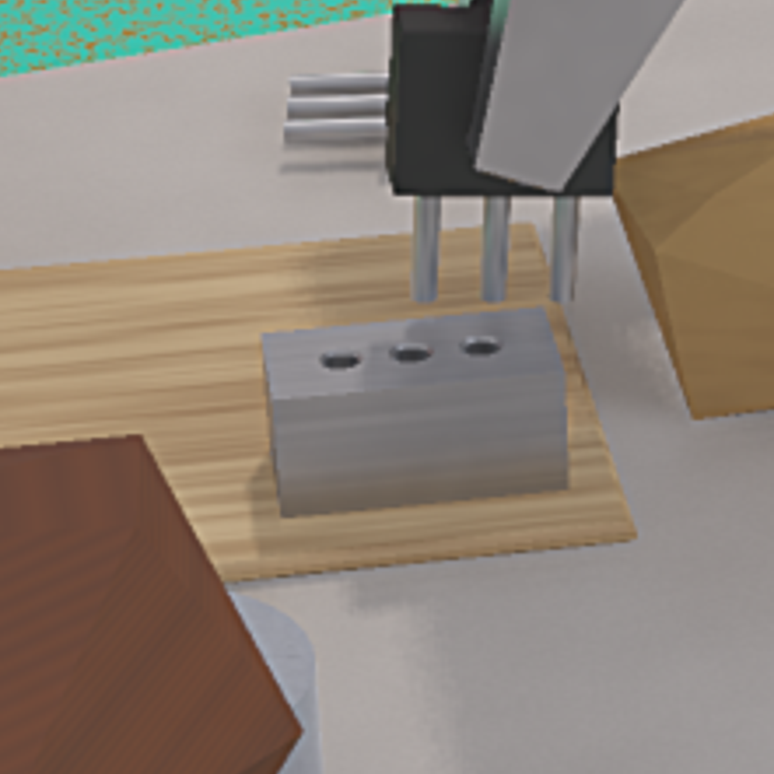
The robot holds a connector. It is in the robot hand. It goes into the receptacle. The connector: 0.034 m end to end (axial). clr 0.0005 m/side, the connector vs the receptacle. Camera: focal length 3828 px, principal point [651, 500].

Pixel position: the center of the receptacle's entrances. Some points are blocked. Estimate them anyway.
[410, 352]

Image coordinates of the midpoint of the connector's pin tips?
[492, 297]

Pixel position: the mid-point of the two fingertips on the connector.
[499, 140]

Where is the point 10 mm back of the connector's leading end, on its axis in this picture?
[496, 217]

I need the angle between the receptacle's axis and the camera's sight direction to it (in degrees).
63°

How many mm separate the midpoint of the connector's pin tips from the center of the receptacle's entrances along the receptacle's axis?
2 mm

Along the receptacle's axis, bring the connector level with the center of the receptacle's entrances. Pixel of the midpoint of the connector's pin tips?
[493, 314]

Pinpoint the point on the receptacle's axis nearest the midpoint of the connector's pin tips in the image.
[409, 335]

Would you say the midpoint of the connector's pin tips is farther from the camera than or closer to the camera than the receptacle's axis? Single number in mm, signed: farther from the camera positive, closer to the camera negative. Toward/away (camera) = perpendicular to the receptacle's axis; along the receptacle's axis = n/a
9

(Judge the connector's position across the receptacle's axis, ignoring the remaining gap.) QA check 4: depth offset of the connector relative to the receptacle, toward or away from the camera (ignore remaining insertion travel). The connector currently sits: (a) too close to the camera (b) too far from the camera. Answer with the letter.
b

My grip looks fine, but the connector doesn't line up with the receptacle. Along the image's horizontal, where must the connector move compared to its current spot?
To the left of it.
